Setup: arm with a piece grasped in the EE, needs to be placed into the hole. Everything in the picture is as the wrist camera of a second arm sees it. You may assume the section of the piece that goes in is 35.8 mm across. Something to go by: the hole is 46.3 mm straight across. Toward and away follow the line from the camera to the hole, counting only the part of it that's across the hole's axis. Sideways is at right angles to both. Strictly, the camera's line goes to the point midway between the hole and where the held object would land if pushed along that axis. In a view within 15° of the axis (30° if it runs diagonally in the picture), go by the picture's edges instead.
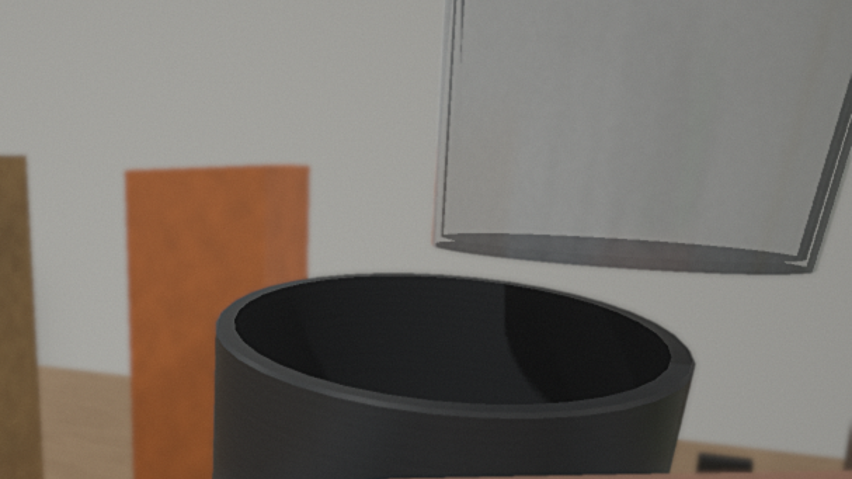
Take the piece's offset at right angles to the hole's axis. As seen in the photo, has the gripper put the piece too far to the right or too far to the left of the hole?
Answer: It has put it too far to the right.

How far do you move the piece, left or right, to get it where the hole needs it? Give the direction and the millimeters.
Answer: 15.9 mm left

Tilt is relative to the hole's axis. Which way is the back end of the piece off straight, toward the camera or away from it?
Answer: Away from the camera, by 8°.

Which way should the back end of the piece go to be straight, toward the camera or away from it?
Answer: Toward the camera, by 8°.
